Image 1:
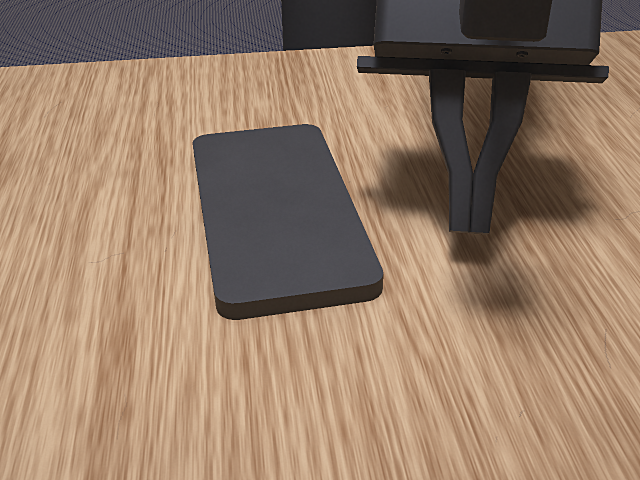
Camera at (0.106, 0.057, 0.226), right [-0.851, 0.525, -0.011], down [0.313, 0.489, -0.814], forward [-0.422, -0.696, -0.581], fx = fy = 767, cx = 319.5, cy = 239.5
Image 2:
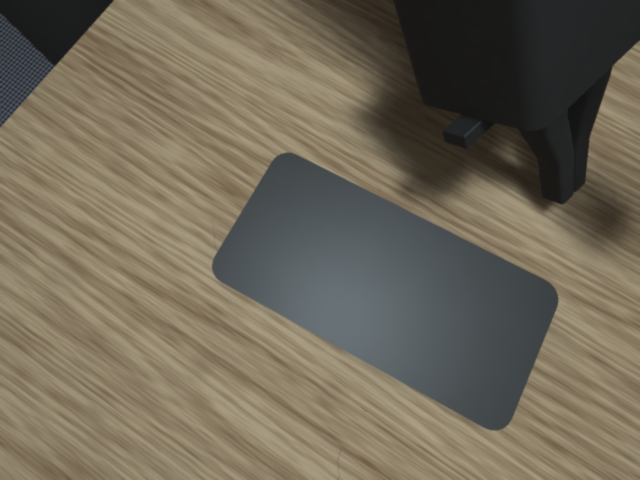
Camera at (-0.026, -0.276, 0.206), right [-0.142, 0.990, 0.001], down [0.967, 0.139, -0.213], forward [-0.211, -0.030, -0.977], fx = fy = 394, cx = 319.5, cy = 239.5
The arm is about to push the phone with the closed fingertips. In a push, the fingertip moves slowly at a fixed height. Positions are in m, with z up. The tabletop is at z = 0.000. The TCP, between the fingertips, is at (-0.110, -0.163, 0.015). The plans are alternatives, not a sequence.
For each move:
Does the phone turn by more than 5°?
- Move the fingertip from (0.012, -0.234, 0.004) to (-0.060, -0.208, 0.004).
Yes
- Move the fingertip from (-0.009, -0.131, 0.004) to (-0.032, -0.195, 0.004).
No
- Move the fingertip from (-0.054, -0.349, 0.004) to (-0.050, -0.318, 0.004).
No
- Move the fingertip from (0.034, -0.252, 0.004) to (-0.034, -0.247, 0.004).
No
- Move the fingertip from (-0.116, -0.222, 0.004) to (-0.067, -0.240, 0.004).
No
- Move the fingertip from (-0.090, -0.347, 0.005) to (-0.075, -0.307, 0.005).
No
